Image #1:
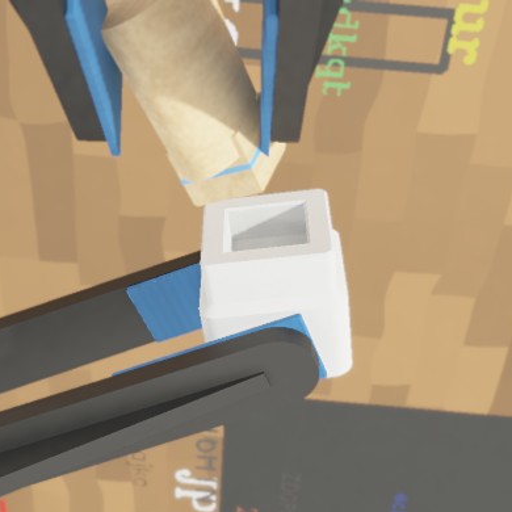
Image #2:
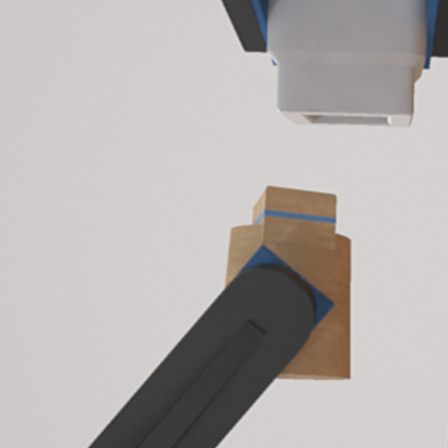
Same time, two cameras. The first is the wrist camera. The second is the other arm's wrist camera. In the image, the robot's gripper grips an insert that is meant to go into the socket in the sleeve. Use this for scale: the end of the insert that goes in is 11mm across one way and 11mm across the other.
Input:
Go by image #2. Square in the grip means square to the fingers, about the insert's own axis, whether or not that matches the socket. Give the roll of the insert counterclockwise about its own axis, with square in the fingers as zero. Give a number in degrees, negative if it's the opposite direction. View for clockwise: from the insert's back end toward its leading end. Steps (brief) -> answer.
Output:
Across its leading end, its midline runs from (261, 195) to (326, 203)
Square in the fingers, that would run from (261, 198) to (327, 199)
So it's rolled about 20° clockwise
So: -20
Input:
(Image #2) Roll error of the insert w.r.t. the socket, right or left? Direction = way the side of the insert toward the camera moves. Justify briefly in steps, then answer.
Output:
Across its leading end, its midline runs from (261, 195) to (326, 203)
Matched to the socket, that would run from (261, 198) to (327, 199)
So it's rolled about 20° right
So: right
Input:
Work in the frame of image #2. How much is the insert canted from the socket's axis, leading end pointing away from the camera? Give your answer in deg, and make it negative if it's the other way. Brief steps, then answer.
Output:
If it were straight, the insert would be seen about 90° from end-on
It's seen about 73° from end-on
Its back end leans 90 - 73 = 17° towards the camera, so its leading end points away from the camera
So: 17
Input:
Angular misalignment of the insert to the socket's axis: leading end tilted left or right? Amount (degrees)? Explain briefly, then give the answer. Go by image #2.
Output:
Leading end at (294, 199)
20 mm back along its center line: (287, 324)
If it were straight, that would be at (291, 323)
The difference has a component of 3.2 px left
At about 6.44 px/mm, that's 3.2 / 6.44 = 0.5 mm
Its back end leans asin(0.5 / 20) = 1° that way, so its leading end points right
So: right, 1°
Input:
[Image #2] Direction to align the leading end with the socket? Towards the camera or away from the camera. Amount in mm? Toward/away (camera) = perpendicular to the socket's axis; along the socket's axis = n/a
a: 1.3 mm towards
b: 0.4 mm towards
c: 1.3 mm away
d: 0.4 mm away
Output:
c
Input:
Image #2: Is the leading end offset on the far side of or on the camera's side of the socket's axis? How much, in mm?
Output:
camera's side, 1.3 mm
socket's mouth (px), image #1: (265, 225)
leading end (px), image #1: (241, 177)
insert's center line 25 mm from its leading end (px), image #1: (157, 10)
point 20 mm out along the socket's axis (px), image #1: (250, 103)
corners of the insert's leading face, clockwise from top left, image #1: (222, 164), (284, 149), (262, 192), (198, 206)
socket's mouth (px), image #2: (348, 120)
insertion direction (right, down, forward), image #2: [0.03, -1.00, -0.07]
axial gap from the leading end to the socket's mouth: 12.9 mm
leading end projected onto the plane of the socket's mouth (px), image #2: (295, 117)
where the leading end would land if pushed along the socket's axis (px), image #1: (252, 254)
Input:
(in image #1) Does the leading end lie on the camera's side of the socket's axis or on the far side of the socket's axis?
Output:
camera's side
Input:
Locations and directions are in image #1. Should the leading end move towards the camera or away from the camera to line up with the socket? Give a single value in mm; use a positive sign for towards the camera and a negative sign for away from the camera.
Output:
-8.1
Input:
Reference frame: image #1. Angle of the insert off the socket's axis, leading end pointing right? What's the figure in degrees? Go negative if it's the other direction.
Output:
17
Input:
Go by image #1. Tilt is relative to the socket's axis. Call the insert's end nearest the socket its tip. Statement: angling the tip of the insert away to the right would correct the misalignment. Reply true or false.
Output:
false
